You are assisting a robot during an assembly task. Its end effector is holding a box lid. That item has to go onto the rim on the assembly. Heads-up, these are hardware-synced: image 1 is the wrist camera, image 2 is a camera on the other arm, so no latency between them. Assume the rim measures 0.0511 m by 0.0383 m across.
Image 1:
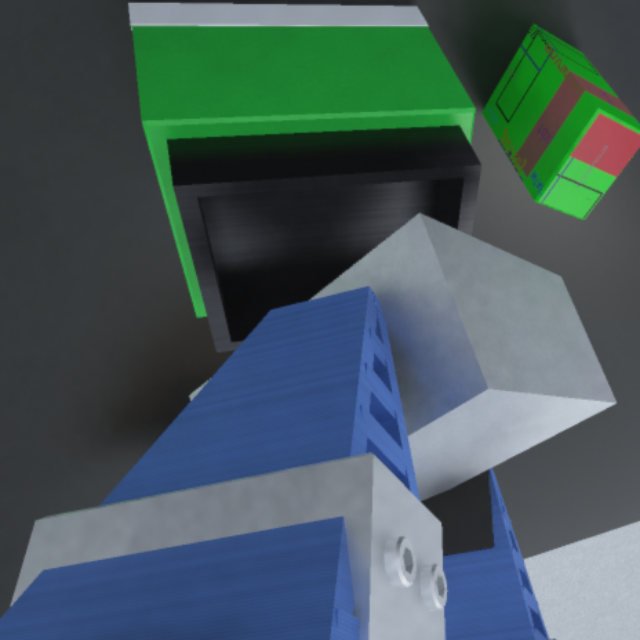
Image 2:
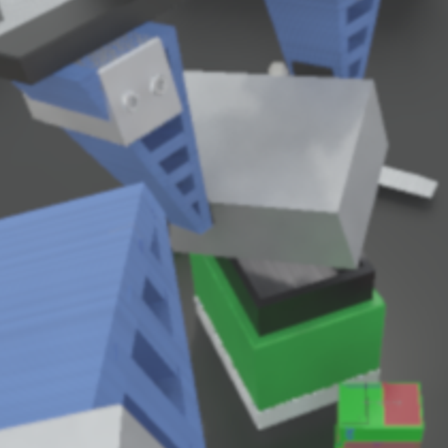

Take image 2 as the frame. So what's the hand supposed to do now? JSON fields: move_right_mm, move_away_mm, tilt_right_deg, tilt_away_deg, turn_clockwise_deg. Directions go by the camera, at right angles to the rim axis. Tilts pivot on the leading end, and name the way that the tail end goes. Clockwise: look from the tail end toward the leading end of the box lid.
{"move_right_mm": 0.1, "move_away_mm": 3.9, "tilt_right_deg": 14, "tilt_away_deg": 11, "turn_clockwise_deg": 50}
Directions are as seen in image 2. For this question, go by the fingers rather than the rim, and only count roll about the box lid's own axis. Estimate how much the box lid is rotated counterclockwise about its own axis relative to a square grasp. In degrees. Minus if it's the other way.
24
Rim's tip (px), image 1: x=342, y=263
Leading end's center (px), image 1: x=382, y=332
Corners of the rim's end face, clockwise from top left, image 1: x=172, y=186, x=481, y=165, x=459, y=317, x=216, y=352
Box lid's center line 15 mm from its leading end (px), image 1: x=409, y=407
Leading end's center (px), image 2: x=281, y=198
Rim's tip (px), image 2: x=282, y=233
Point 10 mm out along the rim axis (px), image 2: x=282, y=208
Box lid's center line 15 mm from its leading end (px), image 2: x=267, y=165
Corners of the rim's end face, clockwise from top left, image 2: x=194, y=198, x=305, y=167, x=375, y=270, x=257, y=308
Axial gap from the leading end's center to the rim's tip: 17 mm
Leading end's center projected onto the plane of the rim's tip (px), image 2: x=282, y=242
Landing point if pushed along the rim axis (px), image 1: x=361, y=268
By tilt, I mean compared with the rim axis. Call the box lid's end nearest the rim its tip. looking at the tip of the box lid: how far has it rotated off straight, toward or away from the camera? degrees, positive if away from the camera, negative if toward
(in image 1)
-18°
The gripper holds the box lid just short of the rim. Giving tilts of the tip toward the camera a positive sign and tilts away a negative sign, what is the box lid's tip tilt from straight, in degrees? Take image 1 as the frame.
+18°
